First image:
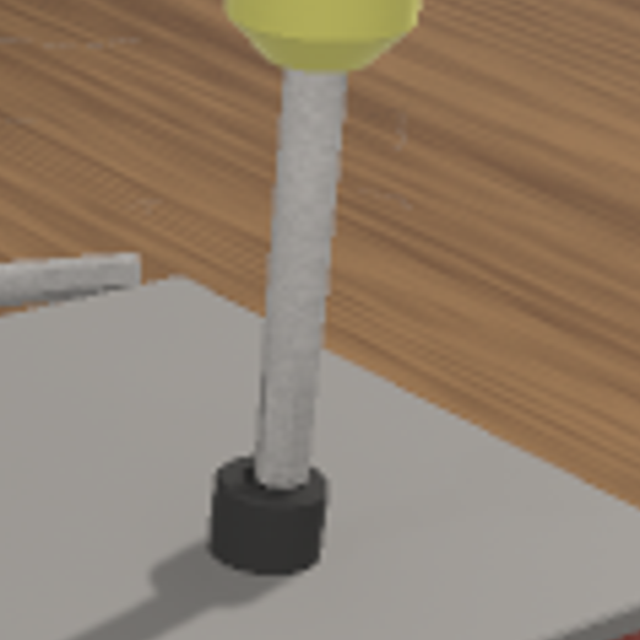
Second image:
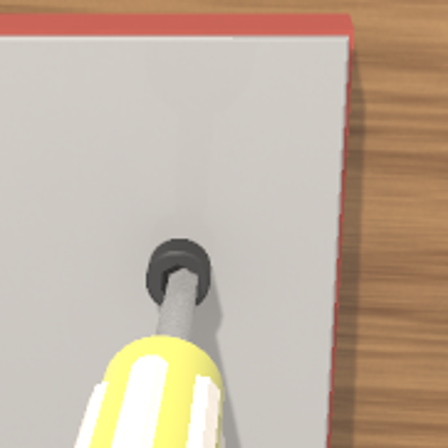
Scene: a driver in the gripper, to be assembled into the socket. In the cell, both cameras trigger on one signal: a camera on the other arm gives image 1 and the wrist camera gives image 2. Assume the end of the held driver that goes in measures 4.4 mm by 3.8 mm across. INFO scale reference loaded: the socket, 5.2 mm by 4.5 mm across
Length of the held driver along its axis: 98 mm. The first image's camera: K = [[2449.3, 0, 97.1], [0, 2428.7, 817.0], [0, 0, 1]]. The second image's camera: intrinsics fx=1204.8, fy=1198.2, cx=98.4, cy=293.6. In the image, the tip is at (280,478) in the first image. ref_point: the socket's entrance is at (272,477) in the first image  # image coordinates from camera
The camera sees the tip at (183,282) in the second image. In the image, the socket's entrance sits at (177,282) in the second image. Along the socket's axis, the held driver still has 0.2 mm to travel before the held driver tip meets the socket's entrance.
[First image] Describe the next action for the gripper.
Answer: Shift the driver 0.6 mm to the left and 0.5 mm further from the camera. Then slide it straight in.
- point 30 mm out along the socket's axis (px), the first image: (317,92)
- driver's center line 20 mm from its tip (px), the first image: (302,228)
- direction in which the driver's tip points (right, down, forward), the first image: [-0.04, 0.83, 0.55]
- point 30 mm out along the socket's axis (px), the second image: (164,366)
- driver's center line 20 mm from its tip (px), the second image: (173,338)
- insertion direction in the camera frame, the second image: [0.11, -0.33, 0.94]
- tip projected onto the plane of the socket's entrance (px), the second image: (183,281)
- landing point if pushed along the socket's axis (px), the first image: (280,481)
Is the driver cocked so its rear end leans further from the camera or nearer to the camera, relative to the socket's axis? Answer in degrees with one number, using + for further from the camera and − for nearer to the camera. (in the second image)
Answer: 1
